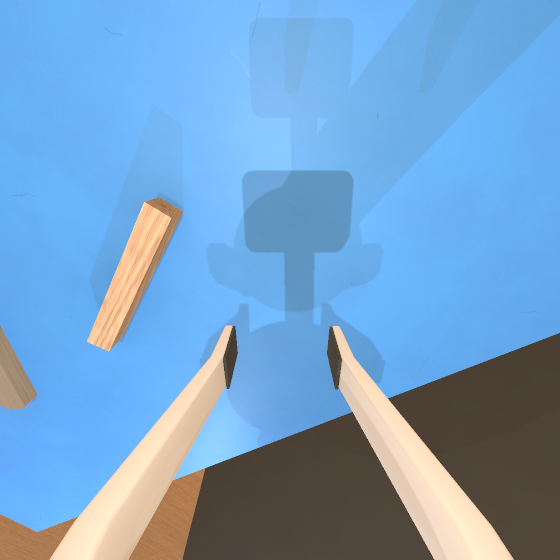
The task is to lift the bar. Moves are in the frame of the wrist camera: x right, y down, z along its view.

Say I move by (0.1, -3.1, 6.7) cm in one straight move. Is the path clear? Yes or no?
No

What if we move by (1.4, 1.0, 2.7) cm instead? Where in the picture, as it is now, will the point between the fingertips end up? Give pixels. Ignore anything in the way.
(302, 344)
